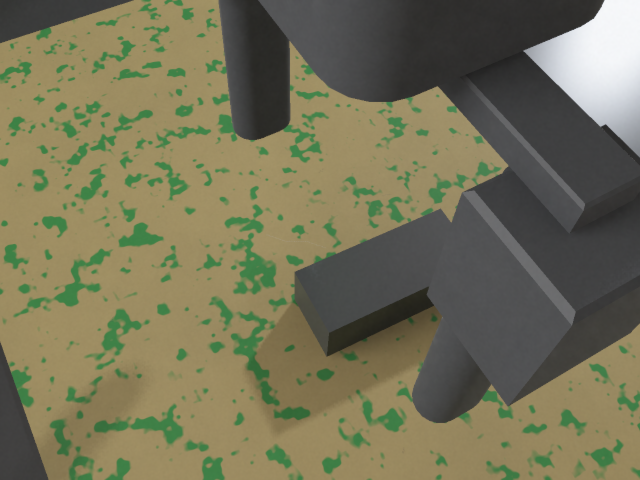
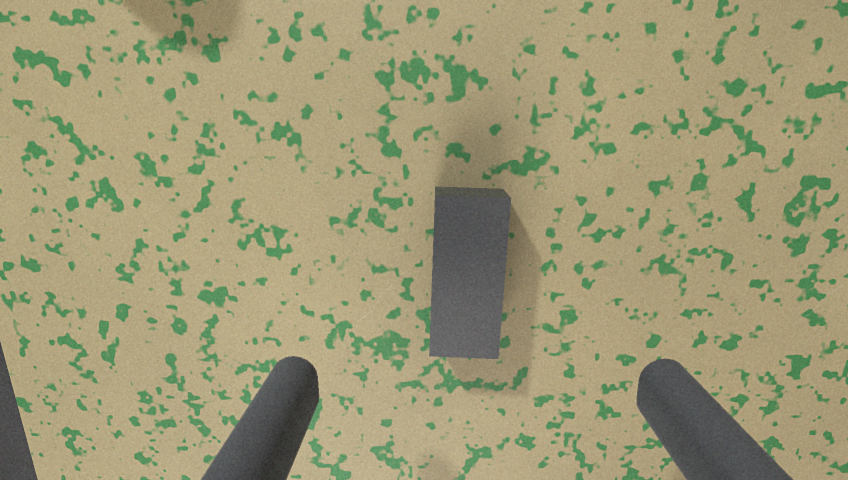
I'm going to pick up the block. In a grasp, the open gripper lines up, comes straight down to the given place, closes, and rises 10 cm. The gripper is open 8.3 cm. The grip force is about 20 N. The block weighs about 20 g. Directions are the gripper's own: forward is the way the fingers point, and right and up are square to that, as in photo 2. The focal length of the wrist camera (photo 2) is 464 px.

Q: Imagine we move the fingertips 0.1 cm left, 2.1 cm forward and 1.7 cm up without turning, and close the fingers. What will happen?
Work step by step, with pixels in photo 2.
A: Open fingertips: (331, 295) and (610, 296)
Their height above the table: 2.6 cm
Way in: clear.
Between the pads: nothing. They close 0.8 cm short of it.
Answer: The fingers miss it, and close on air.

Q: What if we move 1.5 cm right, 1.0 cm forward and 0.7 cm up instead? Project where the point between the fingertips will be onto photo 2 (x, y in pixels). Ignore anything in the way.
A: (525, 342)

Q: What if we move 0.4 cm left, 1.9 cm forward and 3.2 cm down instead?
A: (455, 439)

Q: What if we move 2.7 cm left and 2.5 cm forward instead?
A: (384, 339)

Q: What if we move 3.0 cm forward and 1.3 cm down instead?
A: (468, 367)

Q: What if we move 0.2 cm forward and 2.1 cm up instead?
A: (477, 306)

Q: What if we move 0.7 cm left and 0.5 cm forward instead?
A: (450, 373)

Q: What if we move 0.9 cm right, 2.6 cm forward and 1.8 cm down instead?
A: (497, 389)
